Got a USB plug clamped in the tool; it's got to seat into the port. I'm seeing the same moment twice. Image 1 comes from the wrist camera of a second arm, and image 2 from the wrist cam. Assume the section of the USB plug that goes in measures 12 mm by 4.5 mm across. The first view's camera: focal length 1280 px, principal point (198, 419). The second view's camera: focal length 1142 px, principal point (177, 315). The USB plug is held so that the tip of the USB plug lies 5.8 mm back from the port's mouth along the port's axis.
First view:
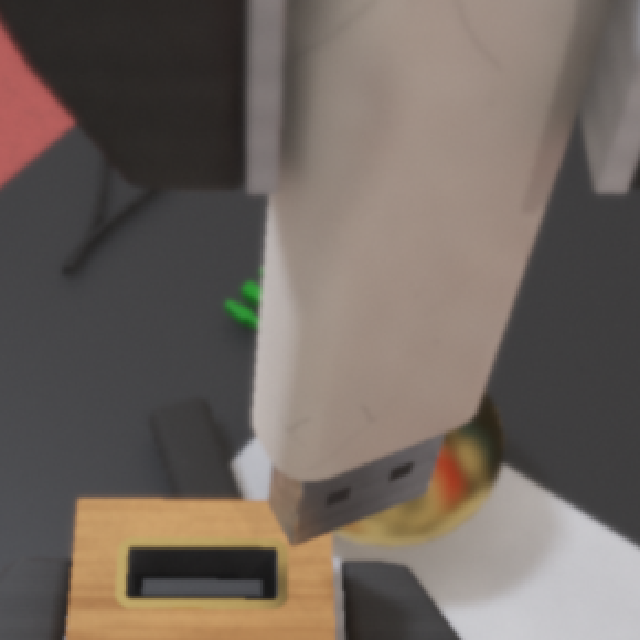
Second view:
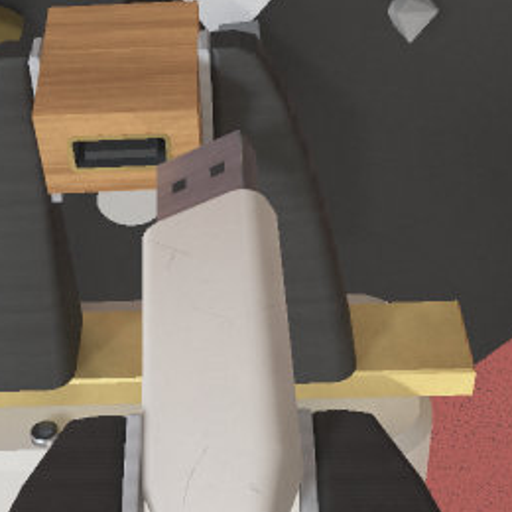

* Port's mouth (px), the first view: (202, 572)
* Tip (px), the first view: (347, 498)
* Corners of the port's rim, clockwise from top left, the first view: (128, 546), (277, 547), (278, 600), (124, 598)
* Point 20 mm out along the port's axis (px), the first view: (194, 439)
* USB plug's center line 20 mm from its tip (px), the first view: (379, 344)
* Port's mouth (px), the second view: (119, 153)
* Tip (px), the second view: (205, 158)
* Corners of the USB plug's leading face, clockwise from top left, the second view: (155, 165), (239, 127), (256, 151), (172, 187)
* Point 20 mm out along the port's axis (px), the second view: (111, 263)
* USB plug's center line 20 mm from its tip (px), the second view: (211, 275)
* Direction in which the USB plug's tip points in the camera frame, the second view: [-0.02, -0.76, 0.65]
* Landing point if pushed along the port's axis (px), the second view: (205, 128)
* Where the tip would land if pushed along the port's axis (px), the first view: (342, 534)
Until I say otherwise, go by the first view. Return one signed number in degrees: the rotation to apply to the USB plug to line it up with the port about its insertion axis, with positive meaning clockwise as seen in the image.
26
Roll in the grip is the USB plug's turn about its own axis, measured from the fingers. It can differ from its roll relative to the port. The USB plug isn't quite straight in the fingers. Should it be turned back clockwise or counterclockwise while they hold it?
It should be turned back clockwise, 26 degrees.
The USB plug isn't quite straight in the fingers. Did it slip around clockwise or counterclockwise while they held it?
It slipped around counterclockwise, 26 degrees.
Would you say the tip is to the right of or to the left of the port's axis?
Right
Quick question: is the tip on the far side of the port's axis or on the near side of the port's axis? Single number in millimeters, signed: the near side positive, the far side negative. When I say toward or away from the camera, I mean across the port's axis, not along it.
-4.2
